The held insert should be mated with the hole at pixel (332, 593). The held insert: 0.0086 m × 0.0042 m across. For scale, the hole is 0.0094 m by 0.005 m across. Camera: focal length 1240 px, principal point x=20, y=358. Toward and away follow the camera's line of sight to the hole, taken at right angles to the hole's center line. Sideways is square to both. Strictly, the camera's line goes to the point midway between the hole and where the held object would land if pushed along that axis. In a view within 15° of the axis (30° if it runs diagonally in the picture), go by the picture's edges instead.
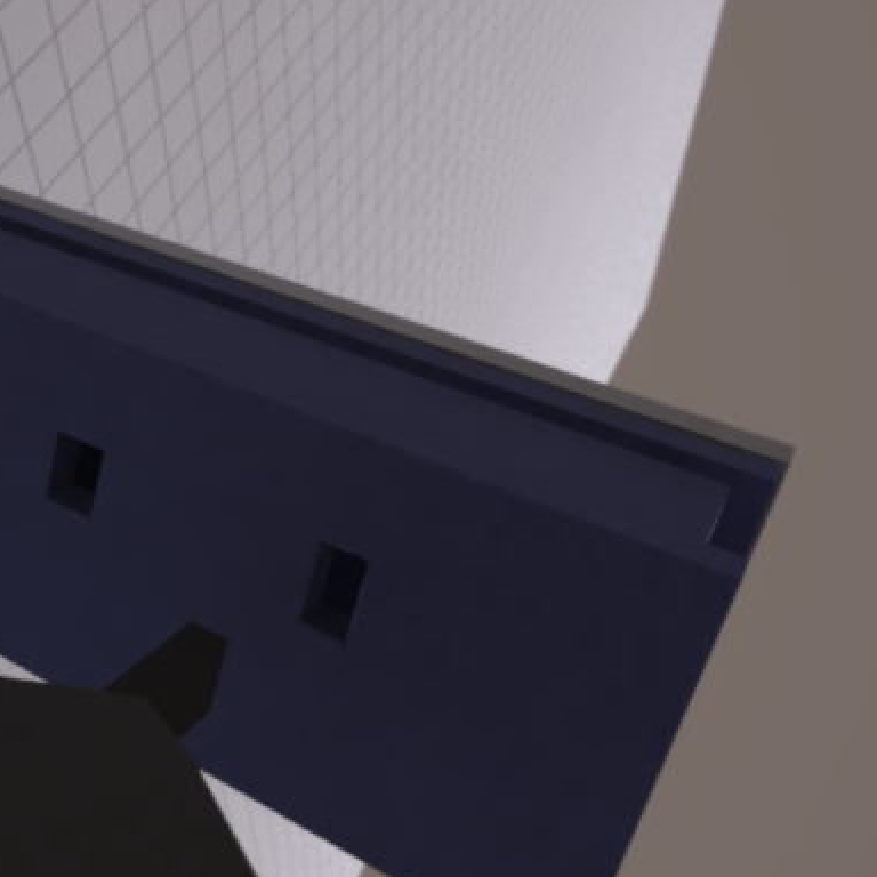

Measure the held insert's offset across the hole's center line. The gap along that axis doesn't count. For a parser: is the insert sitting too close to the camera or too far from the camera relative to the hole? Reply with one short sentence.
It is too far from the camera.
